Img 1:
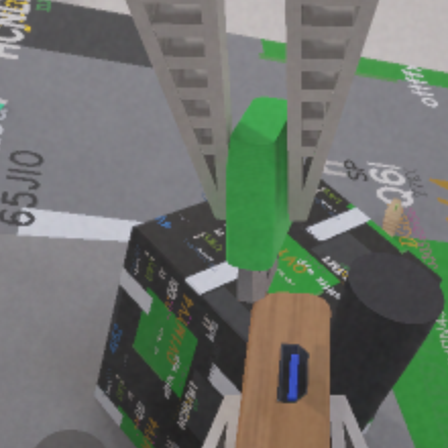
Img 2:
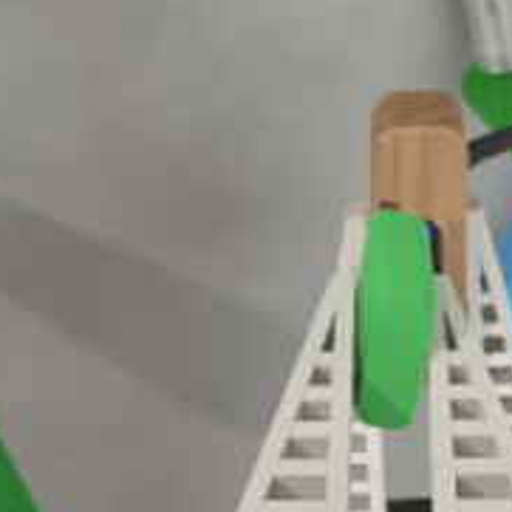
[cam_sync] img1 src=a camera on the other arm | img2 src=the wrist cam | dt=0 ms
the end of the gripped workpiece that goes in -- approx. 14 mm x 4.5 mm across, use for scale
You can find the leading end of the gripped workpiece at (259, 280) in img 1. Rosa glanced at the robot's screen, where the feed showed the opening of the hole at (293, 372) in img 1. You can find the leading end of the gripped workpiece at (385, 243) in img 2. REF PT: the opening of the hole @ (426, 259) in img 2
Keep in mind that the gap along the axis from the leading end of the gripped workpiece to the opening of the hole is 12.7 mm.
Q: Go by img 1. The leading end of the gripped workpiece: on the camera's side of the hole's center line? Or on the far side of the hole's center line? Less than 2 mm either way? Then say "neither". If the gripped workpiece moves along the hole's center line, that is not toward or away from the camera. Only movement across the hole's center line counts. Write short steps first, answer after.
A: Img 1: leading end at (259, 280), hole at (293, 372)
Img 2: leading end at (385, 243), hole at (426, 259)
Let g be the gap along the axis, d the offset away from img 1's camera, and s the offset to the right in img 1
s ≈ -5.9 mm
In img 1 it looks 16.4 mm out along the axis: 0.72 g + 0.7 d + 0.02 s = 16.4
In img 2 it looks -2.8 mm out along the axis: 0.5 g - 0.87 d - 0.01 s = -2.8
Solving: g = 12.7 mm, d = 10.6 mm
=> far side

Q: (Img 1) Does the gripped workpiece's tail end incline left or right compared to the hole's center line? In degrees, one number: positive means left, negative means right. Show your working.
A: Leading end at (259, 280)
30 mm back along its center line: (263, 136)
If it were straight, that would be at (256, 138)
The difference has a component of 6.6 px right
At about 5.99 px/mm, that's 6.6 / 5.99 = 1.1 mm
Its tail end leans asin(1.1 / 30) = 2° that way, so its leading end points left
=> -2

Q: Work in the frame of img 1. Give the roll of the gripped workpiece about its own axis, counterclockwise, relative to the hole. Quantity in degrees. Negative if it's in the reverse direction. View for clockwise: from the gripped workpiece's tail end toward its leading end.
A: -11

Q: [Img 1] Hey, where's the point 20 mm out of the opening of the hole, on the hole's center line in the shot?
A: (293, 285)

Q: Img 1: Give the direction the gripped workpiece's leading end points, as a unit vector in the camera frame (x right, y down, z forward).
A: [-0.03, 0.87, 0.49]

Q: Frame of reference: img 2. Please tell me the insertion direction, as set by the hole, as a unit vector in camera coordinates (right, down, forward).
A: [-0.01, -0.29, 0.96]

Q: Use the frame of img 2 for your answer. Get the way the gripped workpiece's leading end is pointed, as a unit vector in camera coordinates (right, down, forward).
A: [-0.04, -0.26, 0.96]

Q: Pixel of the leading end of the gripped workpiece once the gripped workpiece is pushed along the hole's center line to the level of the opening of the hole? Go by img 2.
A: (385, 203)

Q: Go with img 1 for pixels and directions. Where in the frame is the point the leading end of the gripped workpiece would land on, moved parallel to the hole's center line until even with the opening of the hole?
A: (261, 333)
